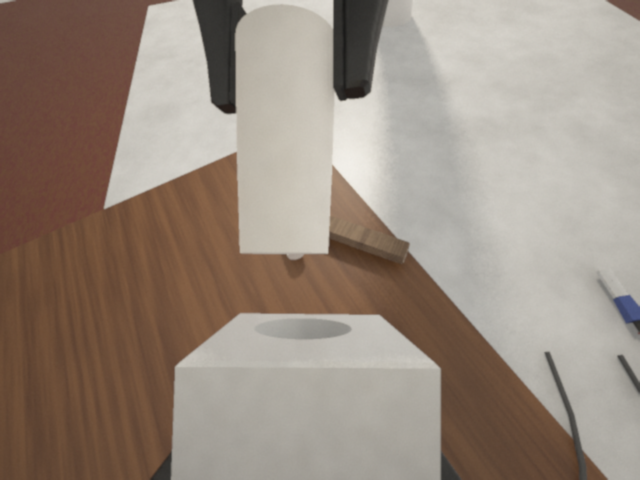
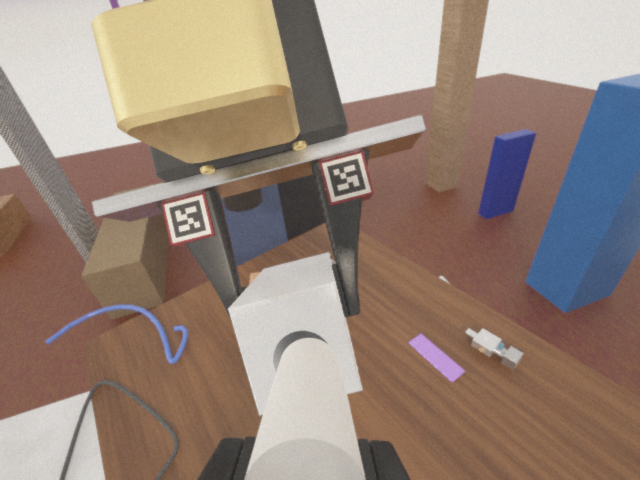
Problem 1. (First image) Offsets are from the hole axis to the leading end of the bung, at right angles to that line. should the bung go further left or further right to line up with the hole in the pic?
further right
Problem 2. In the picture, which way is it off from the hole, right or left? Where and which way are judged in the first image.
left
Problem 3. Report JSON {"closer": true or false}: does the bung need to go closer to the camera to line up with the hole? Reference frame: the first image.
{"closer": false}
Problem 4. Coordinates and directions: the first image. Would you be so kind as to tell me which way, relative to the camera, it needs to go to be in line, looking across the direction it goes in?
Away from the camera
